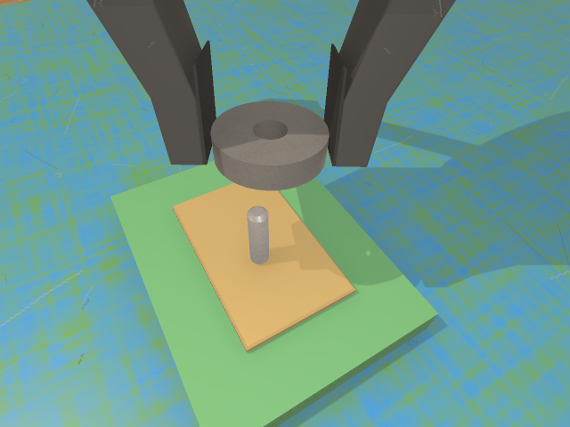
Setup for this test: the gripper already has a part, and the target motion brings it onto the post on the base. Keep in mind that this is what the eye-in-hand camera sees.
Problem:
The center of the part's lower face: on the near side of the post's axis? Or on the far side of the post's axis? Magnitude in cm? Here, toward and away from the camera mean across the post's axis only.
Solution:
0.0 cm
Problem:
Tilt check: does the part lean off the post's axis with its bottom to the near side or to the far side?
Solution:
near side
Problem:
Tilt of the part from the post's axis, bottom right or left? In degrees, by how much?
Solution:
left, 1°
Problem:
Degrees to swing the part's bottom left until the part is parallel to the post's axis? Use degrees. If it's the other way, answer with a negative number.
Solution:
-1
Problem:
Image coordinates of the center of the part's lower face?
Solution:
x=270, y=154
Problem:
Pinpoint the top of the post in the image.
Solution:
x=257, y=211
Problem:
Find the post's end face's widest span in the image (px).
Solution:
13 px
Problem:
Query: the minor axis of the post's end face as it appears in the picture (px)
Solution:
10 px
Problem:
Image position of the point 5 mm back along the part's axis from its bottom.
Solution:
x=270, y=140
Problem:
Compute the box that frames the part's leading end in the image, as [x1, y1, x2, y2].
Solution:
[213, 125, 325, 191]
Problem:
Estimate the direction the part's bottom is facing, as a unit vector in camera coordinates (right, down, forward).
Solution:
[-0.03, 0.71, 0.70]
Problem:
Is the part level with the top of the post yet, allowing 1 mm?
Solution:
no
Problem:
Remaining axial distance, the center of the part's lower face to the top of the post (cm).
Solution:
2.7 cm
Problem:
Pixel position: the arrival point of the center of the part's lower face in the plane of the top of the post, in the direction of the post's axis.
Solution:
x=270, y=211
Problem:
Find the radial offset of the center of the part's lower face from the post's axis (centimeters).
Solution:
0.5 cm
